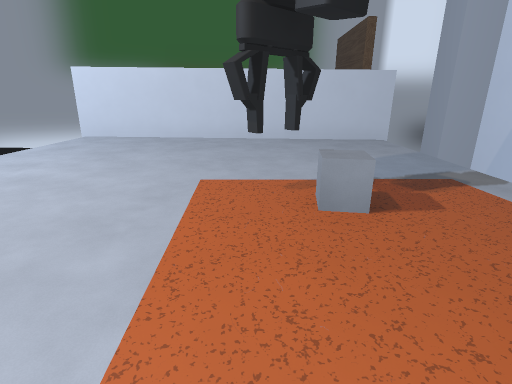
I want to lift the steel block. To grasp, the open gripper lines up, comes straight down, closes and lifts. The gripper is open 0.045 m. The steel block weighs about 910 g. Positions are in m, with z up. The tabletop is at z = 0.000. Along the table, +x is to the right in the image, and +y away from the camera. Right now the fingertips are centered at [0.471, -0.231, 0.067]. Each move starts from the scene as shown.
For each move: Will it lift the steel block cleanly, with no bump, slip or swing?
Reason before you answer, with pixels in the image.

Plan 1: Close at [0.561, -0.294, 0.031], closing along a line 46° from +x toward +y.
Open fingertips: [363, 182] and [384, 174]
Their height above the table: 0.031 m
Way in: clear.
The fingers overlap it by 0.019 m from their tips.
They meet a corner or a slope.
That's too steep for friction to hold.
Answer: No.

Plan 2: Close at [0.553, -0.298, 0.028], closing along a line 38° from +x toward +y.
Open fingertips: [352, 186] and [380, 178]
Their height above the table: 0.028 m
Way in: clear.
The fingers overlap it by 0.022 m from their tips.
They meet a corner or a slope.
That's too steep for friction to hold.
Answer: No.
